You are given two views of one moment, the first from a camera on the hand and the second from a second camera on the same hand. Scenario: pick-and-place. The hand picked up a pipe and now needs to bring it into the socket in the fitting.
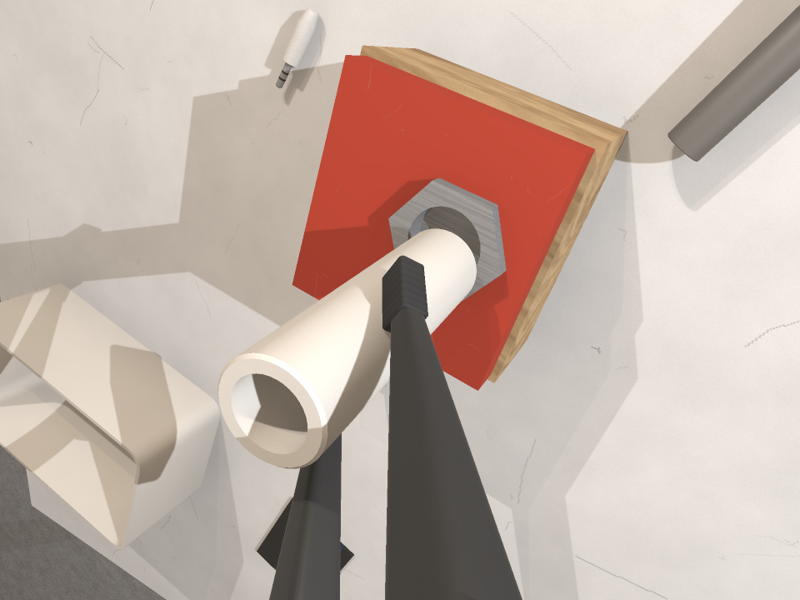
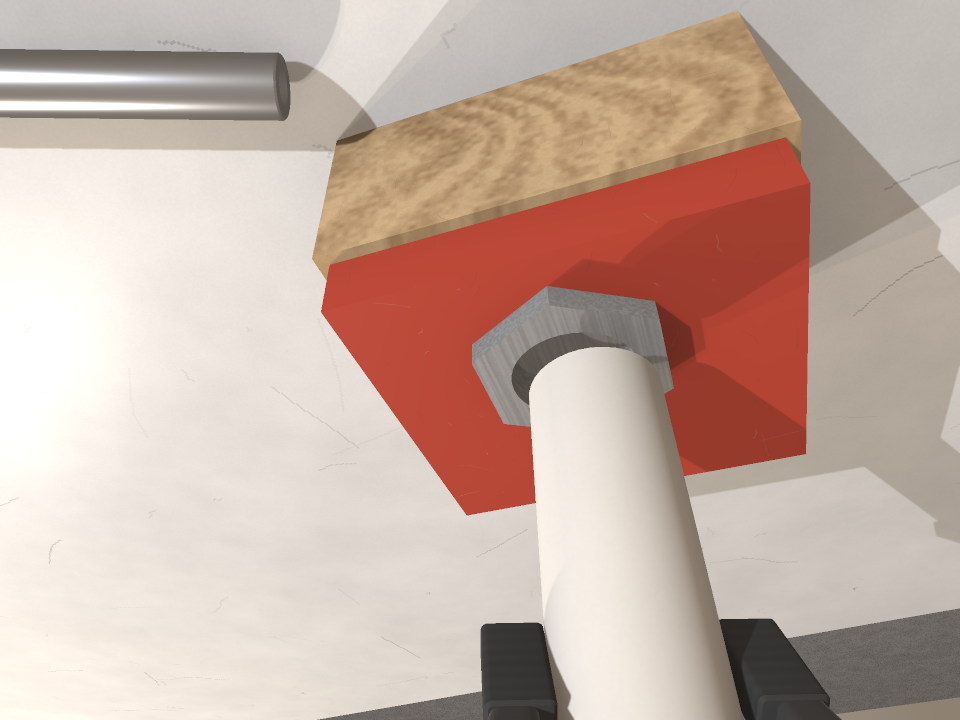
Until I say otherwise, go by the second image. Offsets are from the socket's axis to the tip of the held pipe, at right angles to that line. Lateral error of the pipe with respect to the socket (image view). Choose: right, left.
Right
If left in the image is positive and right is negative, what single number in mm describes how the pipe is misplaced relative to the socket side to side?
-3.4 mm
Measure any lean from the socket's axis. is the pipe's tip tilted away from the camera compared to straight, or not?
yes
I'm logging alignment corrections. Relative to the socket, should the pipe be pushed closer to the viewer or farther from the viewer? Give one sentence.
It should be pushed farther from the viewer.
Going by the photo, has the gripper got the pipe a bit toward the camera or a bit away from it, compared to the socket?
A bit toward the camera, 4.2 mm.
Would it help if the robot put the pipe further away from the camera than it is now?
Yes
